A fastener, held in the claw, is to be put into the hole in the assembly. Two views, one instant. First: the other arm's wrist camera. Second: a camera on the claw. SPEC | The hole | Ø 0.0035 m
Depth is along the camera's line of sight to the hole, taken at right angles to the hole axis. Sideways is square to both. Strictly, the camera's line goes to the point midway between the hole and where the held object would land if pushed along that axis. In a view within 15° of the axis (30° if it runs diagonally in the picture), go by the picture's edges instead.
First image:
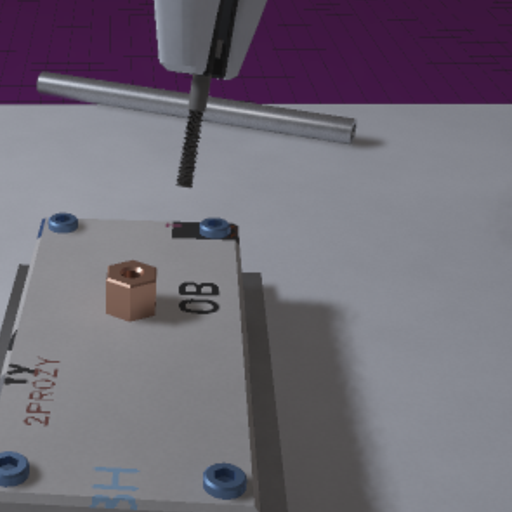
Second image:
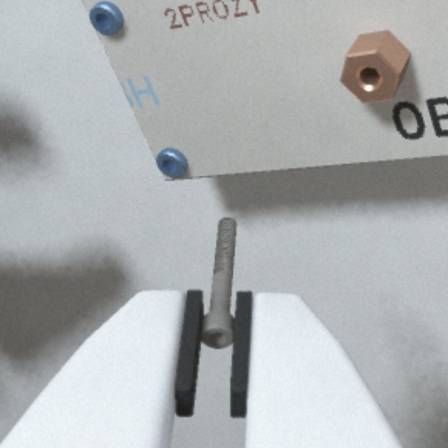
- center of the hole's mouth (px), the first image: (131, 272)
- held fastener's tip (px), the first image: (183, 186)
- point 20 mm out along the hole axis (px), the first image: (134, 176)
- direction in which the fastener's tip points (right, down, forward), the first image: [-0.14, 0.96, 0.23]
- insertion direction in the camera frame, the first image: [0.02, 0.85, 0.53]
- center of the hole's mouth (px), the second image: (368, 78)
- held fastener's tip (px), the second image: (227, 223)
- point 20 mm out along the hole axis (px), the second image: (331, 142)
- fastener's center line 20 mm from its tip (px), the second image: (219, 317)
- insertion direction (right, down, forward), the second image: [0.35, -0.52, 0.78]
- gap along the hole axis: 26.8 mm
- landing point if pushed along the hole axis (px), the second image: (287, 133)
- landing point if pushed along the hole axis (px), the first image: (176, 325)

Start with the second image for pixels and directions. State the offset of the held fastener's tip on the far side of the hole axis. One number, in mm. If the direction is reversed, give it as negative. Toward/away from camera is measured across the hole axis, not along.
19.4

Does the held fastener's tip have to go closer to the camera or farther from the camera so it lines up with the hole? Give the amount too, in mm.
closer, 19.4 mm

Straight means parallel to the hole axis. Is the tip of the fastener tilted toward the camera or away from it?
away

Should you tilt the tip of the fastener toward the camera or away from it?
toward

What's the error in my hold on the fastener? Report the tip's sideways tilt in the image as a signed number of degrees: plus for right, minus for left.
-19°

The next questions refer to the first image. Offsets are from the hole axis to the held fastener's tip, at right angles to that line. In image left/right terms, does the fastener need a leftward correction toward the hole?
Yes

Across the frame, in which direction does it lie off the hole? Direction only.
right
